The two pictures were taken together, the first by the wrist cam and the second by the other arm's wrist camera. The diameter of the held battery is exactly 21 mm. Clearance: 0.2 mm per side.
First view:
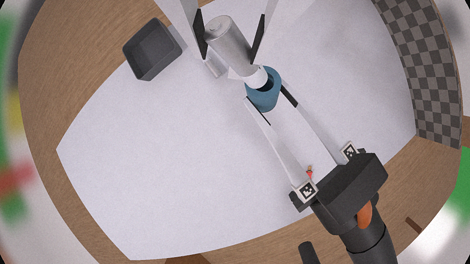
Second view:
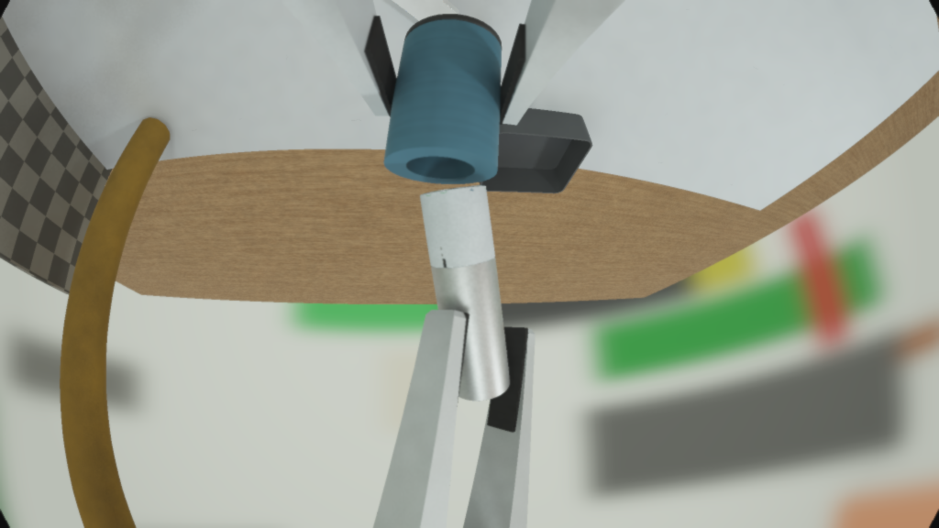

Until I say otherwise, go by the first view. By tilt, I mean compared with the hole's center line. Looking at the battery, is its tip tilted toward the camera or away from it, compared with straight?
toward

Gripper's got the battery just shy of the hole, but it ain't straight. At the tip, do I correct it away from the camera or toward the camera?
Away

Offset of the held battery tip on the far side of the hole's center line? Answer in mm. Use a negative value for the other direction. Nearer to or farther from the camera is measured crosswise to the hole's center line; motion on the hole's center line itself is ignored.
0.4
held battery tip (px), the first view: (256, 78)
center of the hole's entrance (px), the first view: (263, 81)
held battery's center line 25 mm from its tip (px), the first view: (246, 64)
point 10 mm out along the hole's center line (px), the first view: (263, 76)
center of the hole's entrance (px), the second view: (440, 168)
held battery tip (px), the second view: (452, 189)
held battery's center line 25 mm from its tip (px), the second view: (463, 266)
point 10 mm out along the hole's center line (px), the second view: (437, 199)
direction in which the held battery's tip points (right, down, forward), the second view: [-0.14, -0.97, -0.19]
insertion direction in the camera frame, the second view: [0.06, -1.00, 0.04]
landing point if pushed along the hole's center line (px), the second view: (453, 173)
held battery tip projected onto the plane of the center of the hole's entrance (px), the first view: (257, 81)
